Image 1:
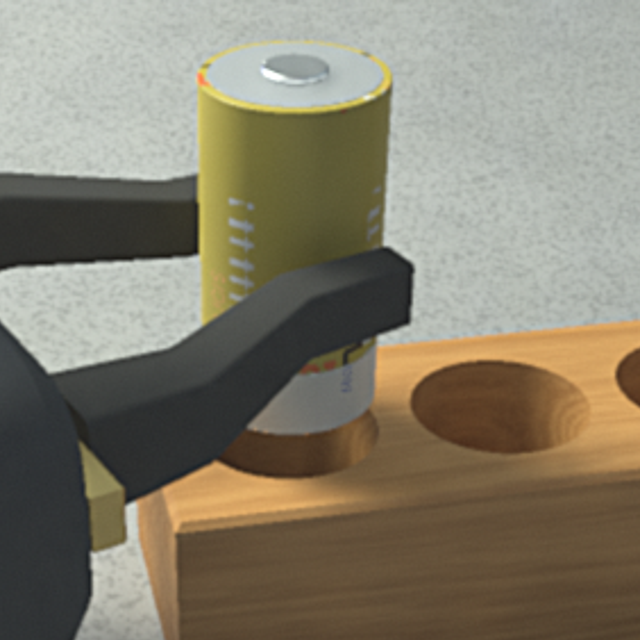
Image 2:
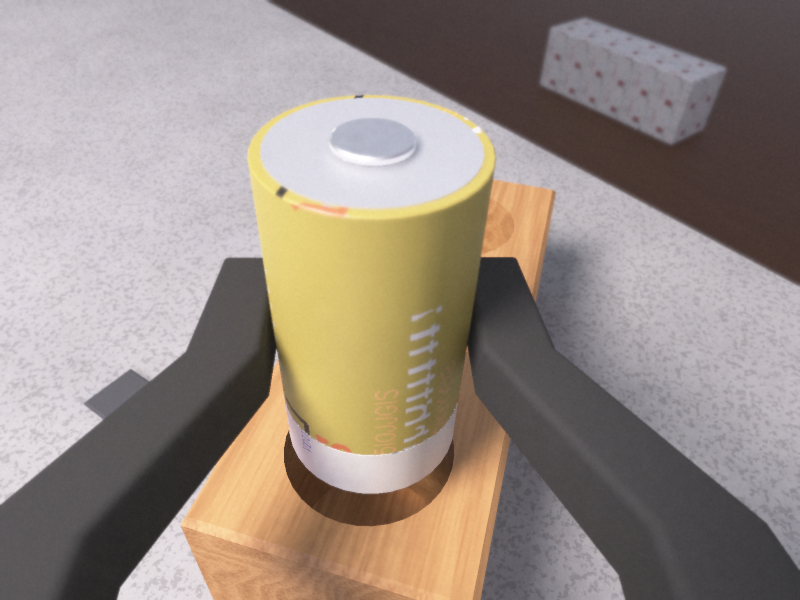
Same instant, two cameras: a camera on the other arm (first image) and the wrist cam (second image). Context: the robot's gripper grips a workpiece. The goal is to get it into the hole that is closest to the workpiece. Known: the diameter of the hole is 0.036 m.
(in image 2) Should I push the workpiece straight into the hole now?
Yes. It's lined up and straight, so guide it straight in.
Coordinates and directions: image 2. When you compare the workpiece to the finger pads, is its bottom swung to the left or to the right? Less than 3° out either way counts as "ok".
ok
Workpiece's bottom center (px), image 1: (288, 389)
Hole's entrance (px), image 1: (286, 428)
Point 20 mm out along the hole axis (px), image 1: (288, 336)
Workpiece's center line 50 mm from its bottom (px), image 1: (293, 136)
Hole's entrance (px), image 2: (369, 445)
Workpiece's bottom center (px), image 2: (372, 420)
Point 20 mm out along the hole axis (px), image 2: (369, 385)
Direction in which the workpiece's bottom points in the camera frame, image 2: [-0.03, 0.74, 0.68]
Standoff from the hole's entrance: 9 mm
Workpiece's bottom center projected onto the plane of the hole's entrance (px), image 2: (372, 445)
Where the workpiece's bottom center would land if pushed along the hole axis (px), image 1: (288, 429)
